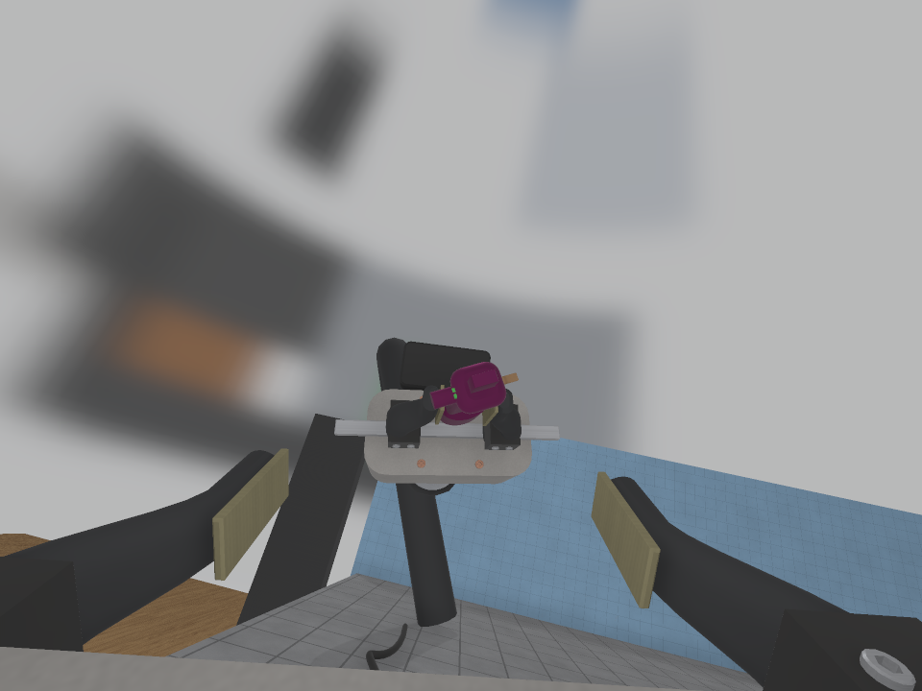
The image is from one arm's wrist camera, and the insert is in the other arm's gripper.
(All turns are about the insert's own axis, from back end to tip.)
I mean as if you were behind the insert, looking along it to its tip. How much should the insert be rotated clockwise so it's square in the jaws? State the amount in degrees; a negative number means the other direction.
-18
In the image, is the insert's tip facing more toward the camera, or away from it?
toward
